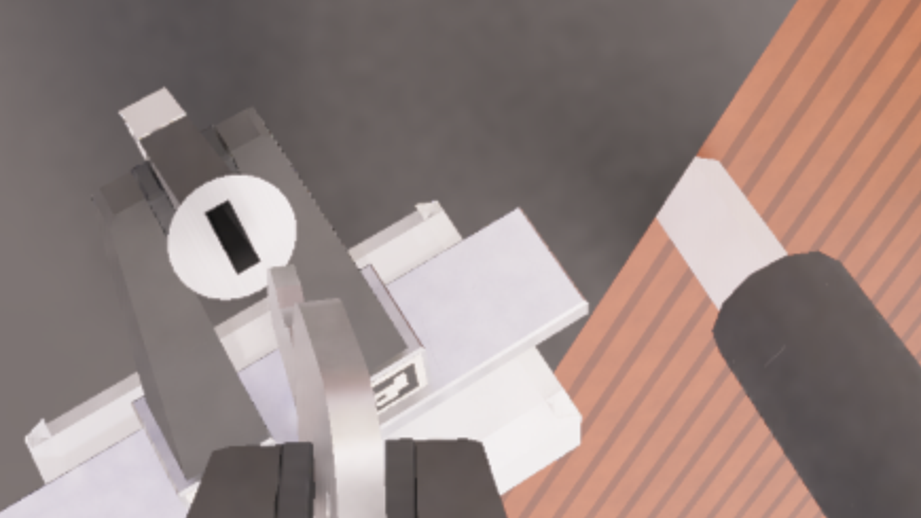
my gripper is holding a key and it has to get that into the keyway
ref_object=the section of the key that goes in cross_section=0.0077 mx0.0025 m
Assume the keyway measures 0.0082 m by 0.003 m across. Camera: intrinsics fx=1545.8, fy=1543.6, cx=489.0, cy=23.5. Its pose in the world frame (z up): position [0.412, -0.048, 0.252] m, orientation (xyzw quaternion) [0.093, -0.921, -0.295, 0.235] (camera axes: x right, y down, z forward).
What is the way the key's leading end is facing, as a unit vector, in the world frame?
[-0.22, 0.33, -0.92]
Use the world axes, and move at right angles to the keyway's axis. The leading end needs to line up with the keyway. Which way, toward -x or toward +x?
+x
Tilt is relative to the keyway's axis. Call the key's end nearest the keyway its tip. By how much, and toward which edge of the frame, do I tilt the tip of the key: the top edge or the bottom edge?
3° toward the bottom edge
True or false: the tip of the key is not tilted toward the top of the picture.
False
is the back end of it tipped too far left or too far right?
left
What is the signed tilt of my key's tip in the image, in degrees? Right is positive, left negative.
8°
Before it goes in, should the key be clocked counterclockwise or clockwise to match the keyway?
counterclockwise
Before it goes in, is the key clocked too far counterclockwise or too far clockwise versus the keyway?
clockwise
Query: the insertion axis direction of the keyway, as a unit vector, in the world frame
[-0.10, 0.41, -0.91]
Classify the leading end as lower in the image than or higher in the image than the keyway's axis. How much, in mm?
lower, 2 mm
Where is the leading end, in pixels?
(279, 277)
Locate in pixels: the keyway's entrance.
(232, 237)
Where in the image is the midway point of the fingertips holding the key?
(349, 463)
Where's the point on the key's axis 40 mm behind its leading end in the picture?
(345, 490)
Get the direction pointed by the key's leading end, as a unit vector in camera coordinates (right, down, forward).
[-0.25, -0.26, 0.93]
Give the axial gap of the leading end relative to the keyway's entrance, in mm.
9 mm
